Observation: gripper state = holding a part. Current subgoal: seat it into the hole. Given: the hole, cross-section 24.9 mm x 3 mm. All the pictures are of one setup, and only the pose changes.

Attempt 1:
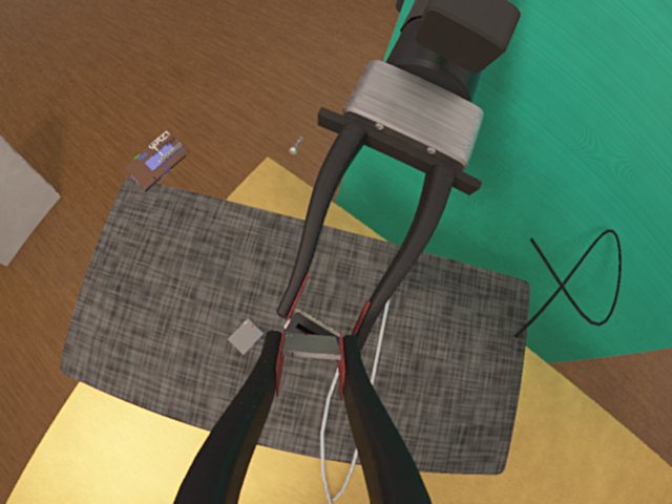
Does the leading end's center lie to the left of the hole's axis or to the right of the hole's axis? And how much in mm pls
left, 2.6 mm

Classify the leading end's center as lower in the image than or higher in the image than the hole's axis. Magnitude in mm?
higher, 1.6 mm

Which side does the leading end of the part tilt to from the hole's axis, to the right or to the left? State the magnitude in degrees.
0°

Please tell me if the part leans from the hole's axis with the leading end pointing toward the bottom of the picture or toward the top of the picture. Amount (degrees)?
up, 8°

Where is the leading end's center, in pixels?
[311, 336]

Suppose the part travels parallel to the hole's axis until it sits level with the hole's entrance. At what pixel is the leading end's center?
[312, 334]

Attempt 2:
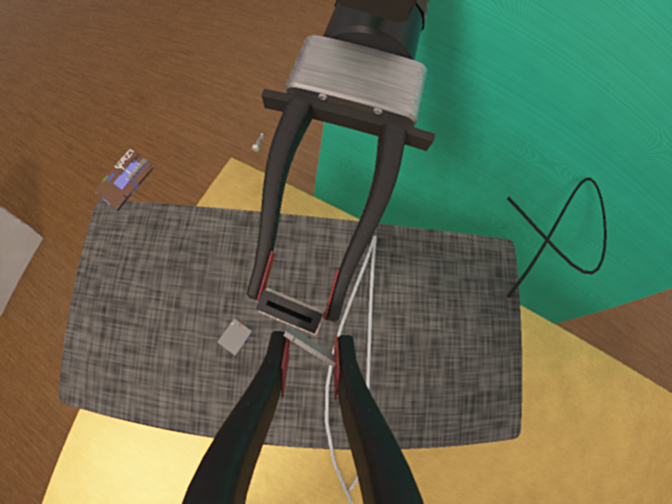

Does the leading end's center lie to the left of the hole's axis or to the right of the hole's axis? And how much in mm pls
right, 11.0 mm

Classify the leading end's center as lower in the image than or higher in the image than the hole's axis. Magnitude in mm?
lower, 14.4 mm

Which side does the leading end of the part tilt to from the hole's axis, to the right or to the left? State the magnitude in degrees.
0°

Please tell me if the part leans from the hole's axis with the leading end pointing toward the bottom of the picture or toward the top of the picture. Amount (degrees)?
0°

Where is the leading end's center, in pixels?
[310, 341]

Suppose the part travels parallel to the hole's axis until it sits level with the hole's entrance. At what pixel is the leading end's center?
[310, 340]

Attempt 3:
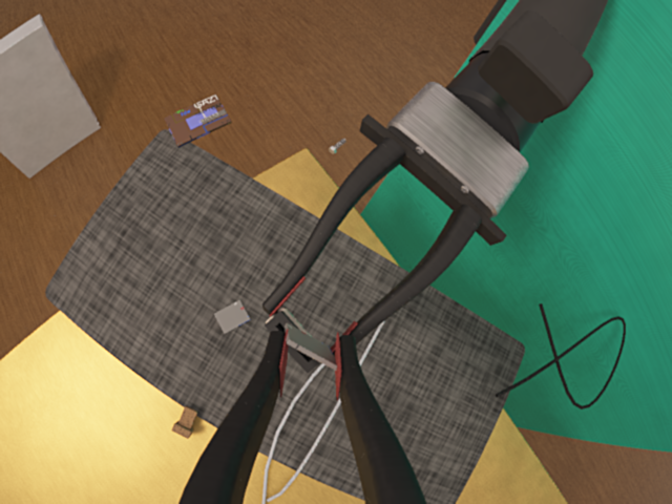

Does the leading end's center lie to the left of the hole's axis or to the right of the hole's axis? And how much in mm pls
right, 6.7 mm

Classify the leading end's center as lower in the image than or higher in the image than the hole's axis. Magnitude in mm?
higher, 3.9 mm

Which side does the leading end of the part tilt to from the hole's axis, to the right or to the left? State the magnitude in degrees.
left, 6°

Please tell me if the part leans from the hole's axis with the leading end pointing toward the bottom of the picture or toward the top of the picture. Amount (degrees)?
up, 9°

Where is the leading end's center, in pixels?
[306, 336]

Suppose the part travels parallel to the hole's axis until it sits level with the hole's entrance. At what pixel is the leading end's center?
[307, 335]

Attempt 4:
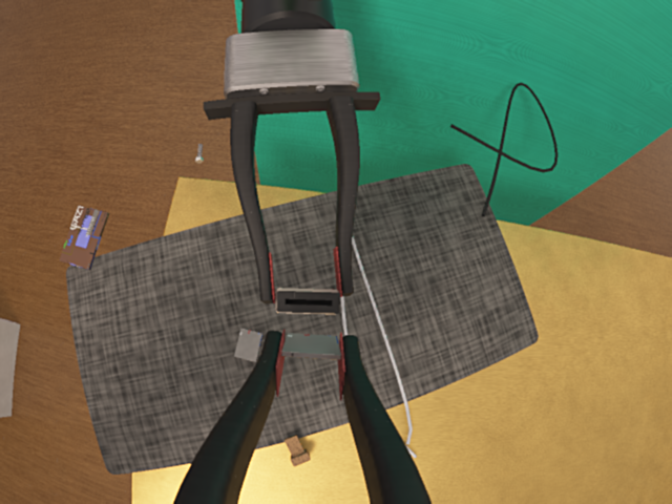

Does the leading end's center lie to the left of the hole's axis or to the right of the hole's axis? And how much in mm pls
right, 1.1 mm

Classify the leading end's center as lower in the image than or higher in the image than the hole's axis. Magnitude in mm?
lower, 16.2 mm

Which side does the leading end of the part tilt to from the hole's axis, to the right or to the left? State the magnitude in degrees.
right, 4°

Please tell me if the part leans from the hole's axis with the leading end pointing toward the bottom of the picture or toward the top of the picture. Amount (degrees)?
up, 7°

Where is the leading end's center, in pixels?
[312, 336]

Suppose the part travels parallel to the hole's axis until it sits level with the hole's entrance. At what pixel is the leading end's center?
[310, 333]

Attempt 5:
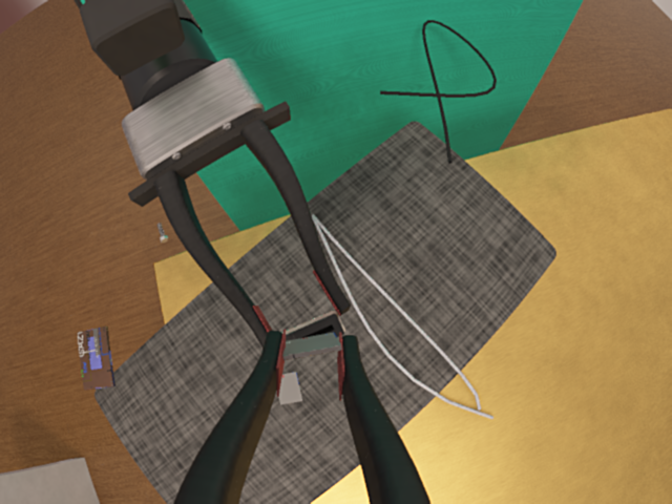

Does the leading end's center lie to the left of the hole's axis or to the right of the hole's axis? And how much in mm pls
right, 0.1 mm

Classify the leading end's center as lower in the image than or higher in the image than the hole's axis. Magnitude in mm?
lower, 0.5 mm

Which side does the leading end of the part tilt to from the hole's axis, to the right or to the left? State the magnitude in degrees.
left, 2°

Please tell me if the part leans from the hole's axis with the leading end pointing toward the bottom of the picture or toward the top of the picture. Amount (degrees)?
up, 5°

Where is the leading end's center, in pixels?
[310, 338]

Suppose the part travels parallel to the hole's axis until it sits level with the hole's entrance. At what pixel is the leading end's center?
[310, 337]

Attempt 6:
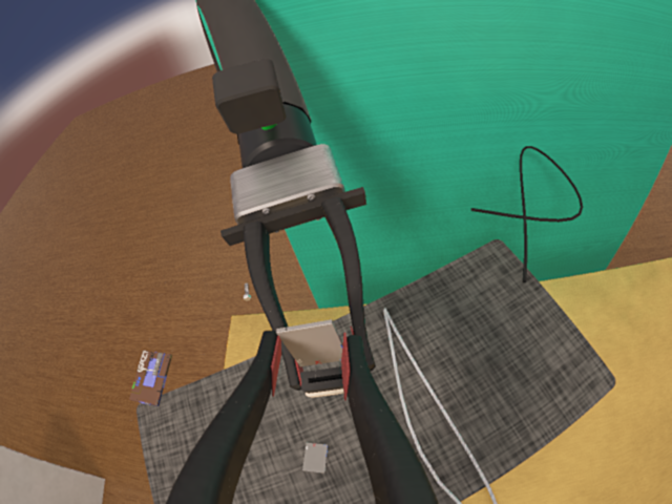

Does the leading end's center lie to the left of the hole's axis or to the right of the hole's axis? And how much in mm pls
right, 2.0 mm

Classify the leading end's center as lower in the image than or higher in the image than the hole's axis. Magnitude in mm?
higher, 3.9 mm

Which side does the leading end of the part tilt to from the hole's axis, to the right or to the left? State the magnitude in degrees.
right, 6°

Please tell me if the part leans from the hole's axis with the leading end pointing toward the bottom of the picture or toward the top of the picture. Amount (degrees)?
down, 17°

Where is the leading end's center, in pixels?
[324, 361]

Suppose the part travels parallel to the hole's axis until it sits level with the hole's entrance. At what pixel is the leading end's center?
[333, 371]

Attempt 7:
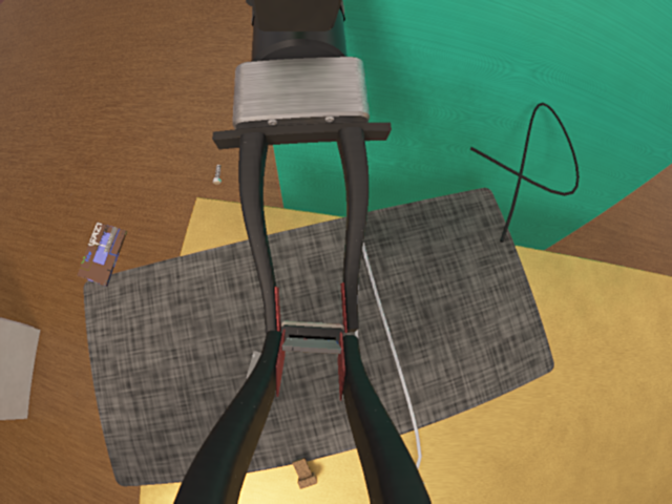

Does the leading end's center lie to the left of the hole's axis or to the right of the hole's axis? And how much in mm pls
0.0 mm

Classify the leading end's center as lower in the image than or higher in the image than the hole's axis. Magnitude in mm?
0.0 mm

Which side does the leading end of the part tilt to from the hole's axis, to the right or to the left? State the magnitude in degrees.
0°

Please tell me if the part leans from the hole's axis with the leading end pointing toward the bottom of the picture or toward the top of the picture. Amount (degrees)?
0°

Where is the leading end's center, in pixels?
[312, 341]

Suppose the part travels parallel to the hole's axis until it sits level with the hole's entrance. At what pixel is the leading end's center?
[312, 338]
